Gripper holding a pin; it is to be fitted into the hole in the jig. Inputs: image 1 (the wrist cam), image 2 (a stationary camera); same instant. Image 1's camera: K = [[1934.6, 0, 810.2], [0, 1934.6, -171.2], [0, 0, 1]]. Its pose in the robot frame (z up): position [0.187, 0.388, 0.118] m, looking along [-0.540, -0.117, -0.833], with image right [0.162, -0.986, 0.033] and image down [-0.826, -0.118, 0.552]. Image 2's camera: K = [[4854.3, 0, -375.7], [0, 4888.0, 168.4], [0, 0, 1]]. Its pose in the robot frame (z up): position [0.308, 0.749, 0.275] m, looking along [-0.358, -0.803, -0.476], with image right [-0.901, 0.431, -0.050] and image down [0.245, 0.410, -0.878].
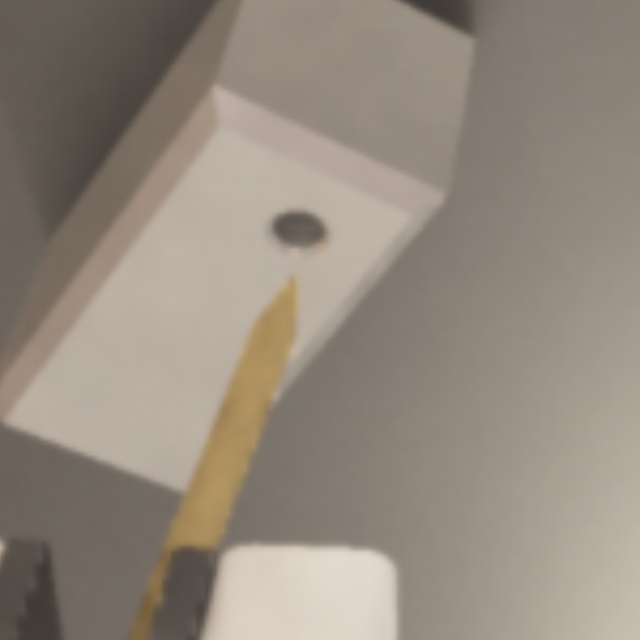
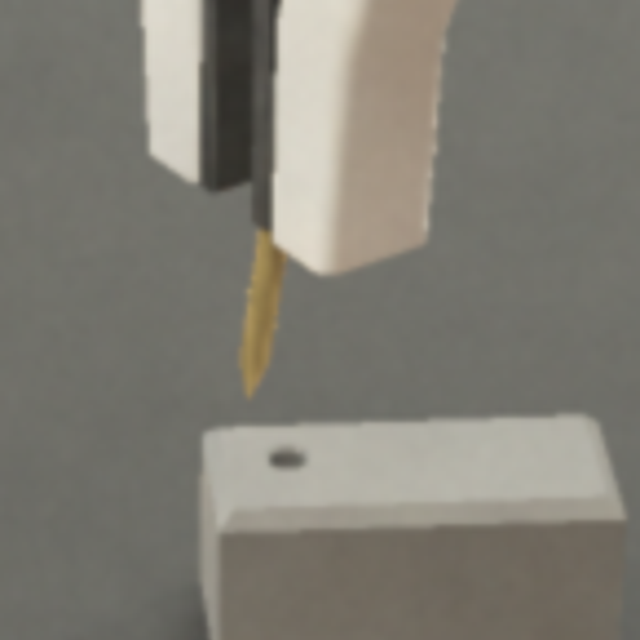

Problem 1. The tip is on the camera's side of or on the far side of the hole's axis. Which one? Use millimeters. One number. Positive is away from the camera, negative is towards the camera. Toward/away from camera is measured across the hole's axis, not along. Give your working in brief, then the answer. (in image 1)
Image 1: tip at [295, 277], hole at [297, 234]
Image 2: tip at [248, 396], hole at [287, 457]
Let g be the gap along the axis, d the offset away from image 1's camera, and s the offset to the right in image 1
s ≈ 0.5 mm
In image 1 it looks 2.7 mm out along the axis: 0.73 g + 0.69 d = 2.7
In image 2 it looks -3.8 mm across the axis (right is positive): 0.91 d - 0.41 s = -3.8
Solving: g = 7.4 mm, d = -4.0 mm
Answer: -4.0

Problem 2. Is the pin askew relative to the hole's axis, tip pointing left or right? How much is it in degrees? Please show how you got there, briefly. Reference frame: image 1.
Tip at [295, 277]
10 mm back along its center line: [246, 402]
If it were straight, that would be at [264, 397]
The difference has a component of 16.3 px left
At about 16.5 px/mm, that's 16.3 / 16.5 = 1.0 mm
Its rear end leans asin(1.0 / 10) = 6° that way, so its tip points right
Answer: 6 deg right

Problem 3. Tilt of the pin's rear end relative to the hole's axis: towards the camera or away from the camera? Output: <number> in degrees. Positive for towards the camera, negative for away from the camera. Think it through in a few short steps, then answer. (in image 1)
Tip at [295, 277]
10 mm back along its center line: [246, 402]
If it were straight, that would be at [264, 397]
The difference has a component of 9.4 px away from the camera
At about 10.74 px/mm, that's 9.4 / 10.74 = 0.9 mm
Its rear end leans asin(0.9 / 10) = 5° that way, so its tip points towards the camera
Answer: -5
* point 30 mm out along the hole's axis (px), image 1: [199, 612]
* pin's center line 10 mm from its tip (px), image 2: [262, 311]
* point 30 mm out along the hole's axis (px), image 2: [291, 189]
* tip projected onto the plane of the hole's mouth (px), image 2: [247, 462]
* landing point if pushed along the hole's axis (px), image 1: [315, 196]
